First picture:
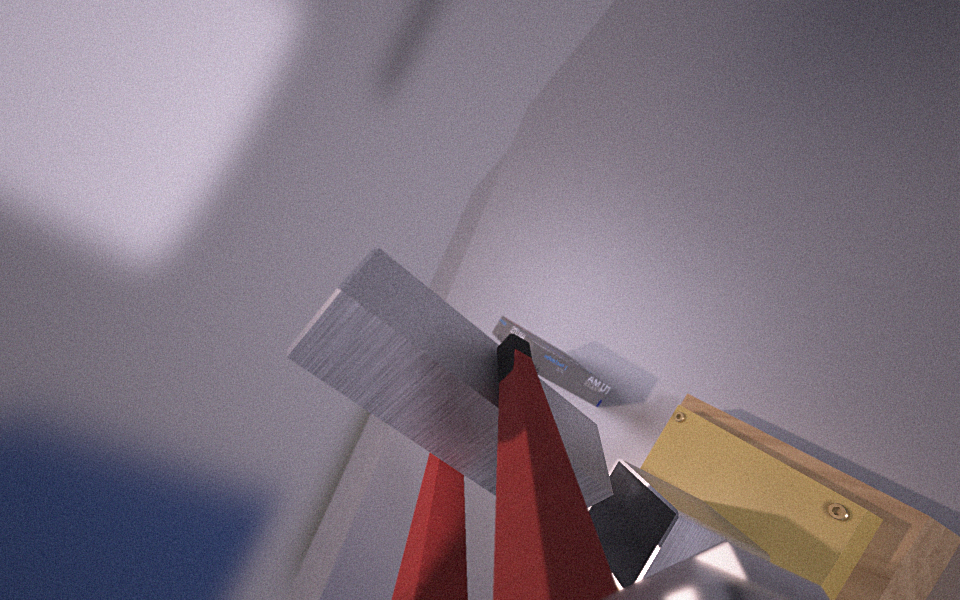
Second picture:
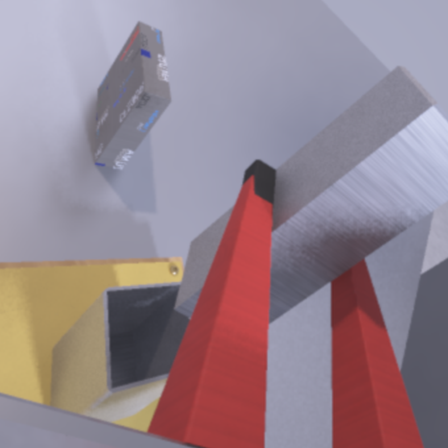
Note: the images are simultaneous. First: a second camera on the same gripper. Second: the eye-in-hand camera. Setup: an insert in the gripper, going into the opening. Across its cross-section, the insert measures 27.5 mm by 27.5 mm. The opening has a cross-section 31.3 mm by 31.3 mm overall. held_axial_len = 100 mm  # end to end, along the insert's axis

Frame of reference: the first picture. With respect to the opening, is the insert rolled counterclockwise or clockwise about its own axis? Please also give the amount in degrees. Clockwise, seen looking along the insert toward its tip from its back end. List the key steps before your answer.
Across its tip, its midline runs from (548, 491) to (604, 459)
Matched to the opening, that would run from (552, 504) to (597, 447)
So it's rolled about 27° clockwise
Answer: Clockwise, 27 deg
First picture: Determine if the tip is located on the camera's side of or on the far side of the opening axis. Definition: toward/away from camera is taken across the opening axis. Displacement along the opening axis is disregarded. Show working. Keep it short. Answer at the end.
The first picture: tip at (574, 476), opening at (622, 520)
The second picture: tip at (212, 291), opening at (152, 329)
Let g be the gap along the axis, d the offset away from the first picture's camera, and s the offset downward in the first picture
s ≈ -7.1 mm
In the first picture it looks 17.6 mm out along the axis: 0.68 g + 0.74 d + 0.02 s = 17.6
In the second picture it looks 4.2 mm across the axis (down is positive): -0.98 d - 0.18 s = 4.2
Solving: g = 29.3 mm, d = -3.0 mm
Answer: Camera's side
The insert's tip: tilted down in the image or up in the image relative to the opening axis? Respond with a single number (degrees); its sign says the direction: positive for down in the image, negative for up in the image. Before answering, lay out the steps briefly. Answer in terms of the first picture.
Tip at (574, 476)
50 mm back along its center line: (466, 396)
If it were straight, that would be at (453, 419)
The difference has a component of 26.9 px up in the image
At about 3.36 px/mm, that's 26.9 / 3.36 = 8.0 mm
Its back end leans asin(8.0 / 50) = 9° that way, so its tip points down in the image
Answer: +9
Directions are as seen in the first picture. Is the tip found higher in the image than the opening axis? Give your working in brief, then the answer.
Tip at (574, 476), opening at (622, 520)
Gap along the axis ≈ 29.4 mm
Pushed straight in, it lands at (633, 503)
Its miss has a component of 20.7 px up in the image
Scale that way ≈ 2.91 px/mm
Offset = 20.7 / 2.91 = 7.1 mm
Answer: Yes
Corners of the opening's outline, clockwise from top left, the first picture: (618, 460), (676, 514), (627, 594), (579, 526)
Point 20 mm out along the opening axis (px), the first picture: (583, 503)
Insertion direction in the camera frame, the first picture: [0.82, 0.49, 0.31]
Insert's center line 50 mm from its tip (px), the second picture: (315, 212)
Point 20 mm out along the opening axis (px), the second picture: (179, 305)
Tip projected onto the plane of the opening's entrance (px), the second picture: (171, 326)
